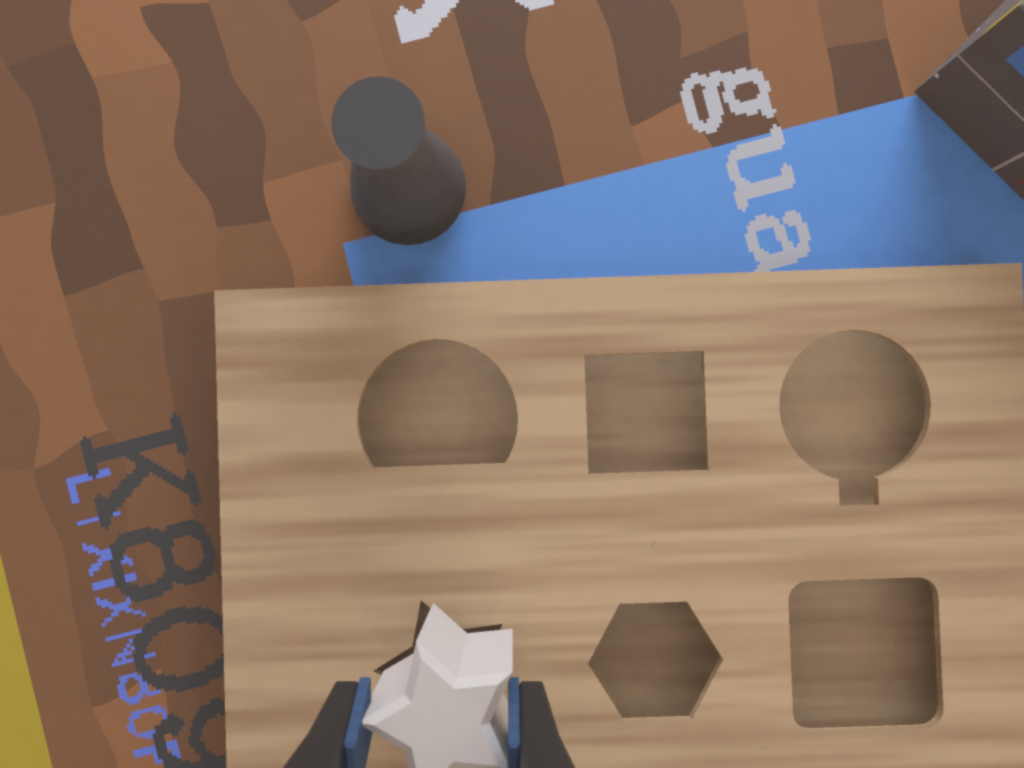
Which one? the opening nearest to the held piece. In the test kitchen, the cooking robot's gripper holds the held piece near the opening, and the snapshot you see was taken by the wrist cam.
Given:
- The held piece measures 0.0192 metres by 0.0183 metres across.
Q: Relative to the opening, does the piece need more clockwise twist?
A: No.
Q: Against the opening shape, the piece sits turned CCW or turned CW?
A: CW
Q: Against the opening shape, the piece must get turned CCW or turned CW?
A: CCW
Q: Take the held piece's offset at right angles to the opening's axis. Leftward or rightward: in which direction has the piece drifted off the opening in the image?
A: Rightward
